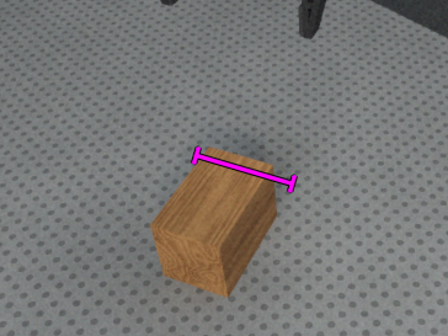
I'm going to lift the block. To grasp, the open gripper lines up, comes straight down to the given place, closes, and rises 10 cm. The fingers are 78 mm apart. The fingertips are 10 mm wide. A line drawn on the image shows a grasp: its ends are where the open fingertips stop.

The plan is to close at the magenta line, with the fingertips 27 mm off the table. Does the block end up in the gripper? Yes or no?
No
